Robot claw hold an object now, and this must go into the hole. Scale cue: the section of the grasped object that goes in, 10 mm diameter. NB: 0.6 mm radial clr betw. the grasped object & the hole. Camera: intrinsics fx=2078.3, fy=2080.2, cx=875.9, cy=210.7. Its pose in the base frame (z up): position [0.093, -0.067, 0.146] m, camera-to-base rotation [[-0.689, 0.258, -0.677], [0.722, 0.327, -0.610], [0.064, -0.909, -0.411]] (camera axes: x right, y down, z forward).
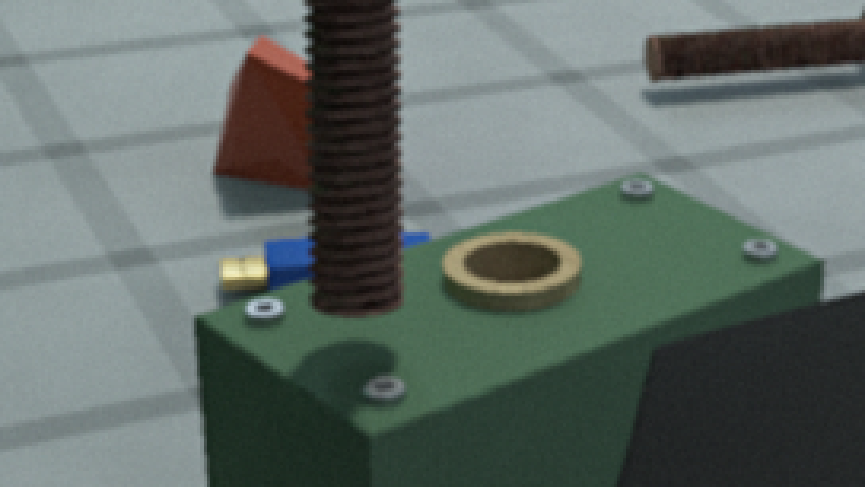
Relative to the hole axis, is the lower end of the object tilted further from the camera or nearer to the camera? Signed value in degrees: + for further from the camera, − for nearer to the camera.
-10
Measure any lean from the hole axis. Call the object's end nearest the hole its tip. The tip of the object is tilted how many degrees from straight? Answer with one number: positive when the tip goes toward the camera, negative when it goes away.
+10°
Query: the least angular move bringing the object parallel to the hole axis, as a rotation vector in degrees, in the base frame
[-7, 6, 0]
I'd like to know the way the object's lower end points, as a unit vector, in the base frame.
[0.11, 0.13, -0.99]
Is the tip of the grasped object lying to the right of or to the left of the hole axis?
Left
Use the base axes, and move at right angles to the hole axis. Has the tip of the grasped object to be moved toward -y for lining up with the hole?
Yes
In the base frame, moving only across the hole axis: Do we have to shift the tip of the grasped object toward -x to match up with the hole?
Yes
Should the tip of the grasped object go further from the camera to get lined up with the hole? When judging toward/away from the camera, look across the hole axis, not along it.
Yes
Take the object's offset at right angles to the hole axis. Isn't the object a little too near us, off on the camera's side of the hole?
Yes
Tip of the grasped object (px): (357, 304)
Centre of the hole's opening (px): (512, 261)
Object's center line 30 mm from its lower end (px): (352, 23)
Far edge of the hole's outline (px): (510, 241)
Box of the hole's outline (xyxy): [463, 240, 561, 283]
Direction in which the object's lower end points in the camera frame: [-0.05, 0.97, 0.25]
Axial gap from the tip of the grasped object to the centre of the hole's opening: 3.2 mm
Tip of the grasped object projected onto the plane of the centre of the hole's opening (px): (358, 331)
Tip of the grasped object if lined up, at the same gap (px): (512, 236)
